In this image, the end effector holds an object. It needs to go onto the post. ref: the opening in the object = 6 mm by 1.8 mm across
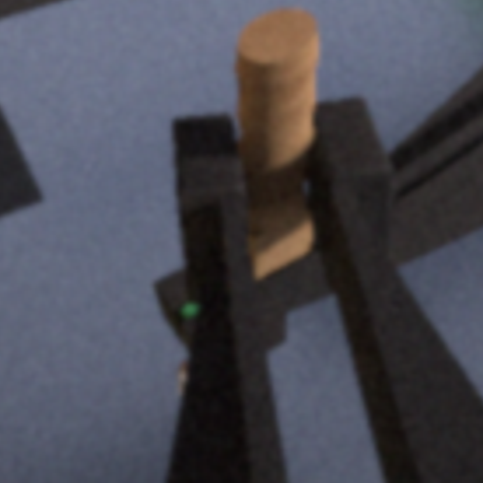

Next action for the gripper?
Move the object 13 mm left and 1 mm to the far side. Then slide it straight on.
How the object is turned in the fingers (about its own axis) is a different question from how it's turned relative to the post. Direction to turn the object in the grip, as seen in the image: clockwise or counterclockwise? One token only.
clockwise
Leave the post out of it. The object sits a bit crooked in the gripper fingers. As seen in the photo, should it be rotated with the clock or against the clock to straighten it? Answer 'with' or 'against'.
with
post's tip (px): [197, 304]
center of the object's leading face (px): [272, 251]
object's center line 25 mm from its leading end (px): [274, 186]
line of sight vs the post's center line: 21 degrees
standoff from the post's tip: 27 mm
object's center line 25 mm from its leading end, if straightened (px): [274, 186]
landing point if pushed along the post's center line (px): [270, 306]
